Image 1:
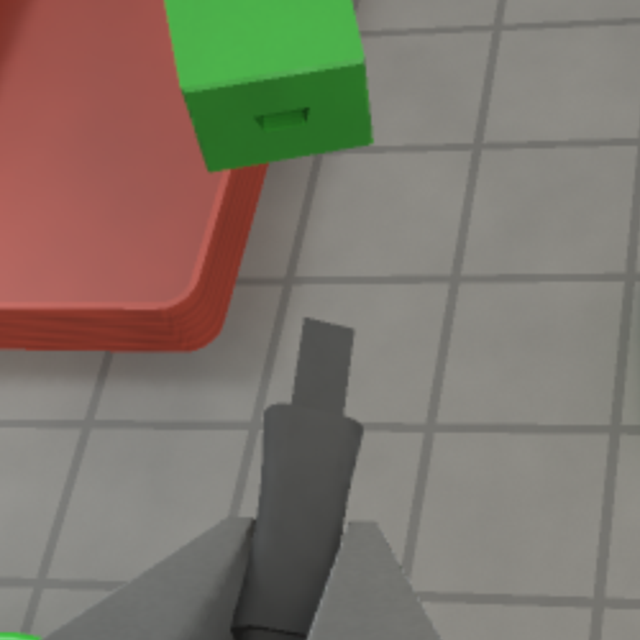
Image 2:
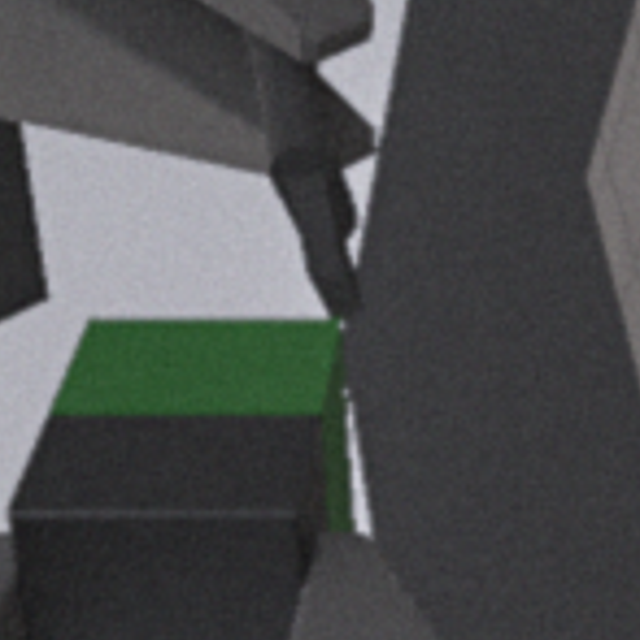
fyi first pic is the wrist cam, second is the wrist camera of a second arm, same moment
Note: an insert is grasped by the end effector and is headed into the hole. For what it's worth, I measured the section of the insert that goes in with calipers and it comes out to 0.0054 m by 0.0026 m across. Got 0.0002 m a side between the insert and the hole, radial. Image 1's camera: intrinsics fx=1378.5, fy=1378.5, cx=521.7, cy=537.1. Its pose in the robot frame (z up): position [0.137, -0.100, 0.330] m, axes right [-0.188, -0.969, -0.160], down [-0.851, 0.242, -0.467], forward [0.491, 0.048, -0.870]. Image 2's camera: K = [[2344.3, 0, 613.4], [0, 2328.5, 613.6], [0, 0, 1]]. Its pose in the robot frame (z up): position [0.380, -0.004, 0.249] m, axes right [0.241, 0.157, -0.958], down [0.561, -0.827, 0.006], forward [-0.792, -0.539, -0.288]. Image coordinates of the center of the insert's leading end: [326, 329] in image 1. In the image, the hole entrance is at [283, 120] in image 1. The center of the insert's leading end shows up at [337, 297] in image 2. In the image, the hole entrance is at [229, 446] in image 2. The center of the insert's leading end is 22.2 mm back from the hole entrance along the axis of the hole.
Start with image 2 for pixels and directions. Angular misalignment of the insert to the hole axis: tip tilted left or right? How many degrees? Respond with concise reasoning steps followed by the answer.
Tip at [337, 297]
30 mm back along its center line: [283, 56]
If it were straight, that would be at [373, 141]
The difference has a component of 108.0 px left
At about 12.49 px/mm, that's 108.0 / 12.49 = 8.6 mm
Its rear end leans asin(8.6 / 30) = 17° that way, so its tip points right
So: right, 17°

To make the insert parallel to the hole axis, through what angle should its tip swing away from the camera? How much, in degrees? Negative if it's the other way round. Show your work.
Tip at [337, 297]
30 mm back along its center line: [283, 56]
If it were straight, that would be at [373, 141]
The difference has a component of 66.0 px toward the camera
At about 11.56 px/mm, that's 66.0 / 11.56 = 5.7 mm
Its rear end leans asin(5.7 / 30) = 11° that way, so its tip points away from the camera
So: -11

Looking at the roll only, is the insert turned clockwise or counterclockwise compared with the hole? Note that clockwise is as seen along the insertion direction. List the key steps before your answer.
Across its tip, its midline runs from [321, 303] to [354, 291]
Matched to the hole, that would run from [319, 299] to [355, 295]
So it's rolled about 18° clockwise
So: clockwise

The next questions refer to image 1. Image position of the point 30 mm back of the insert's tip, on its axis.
[291, 586]

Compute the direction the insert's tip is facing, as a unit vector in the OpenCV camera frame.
[0.04, -0.87, 0.49]

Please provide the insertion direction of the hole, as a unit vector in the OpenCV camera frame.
[-0.22, -0.94, 0.26]

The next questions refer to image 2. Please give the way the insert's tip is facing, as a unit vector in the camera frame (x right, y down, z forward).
[0.22, 0.74, -0.64]

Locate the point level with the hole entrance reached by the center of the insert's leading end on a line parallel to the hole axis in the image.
[303, 447]

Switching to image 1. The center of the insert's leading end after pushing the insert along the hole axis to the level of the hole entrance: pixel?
[289, 145]
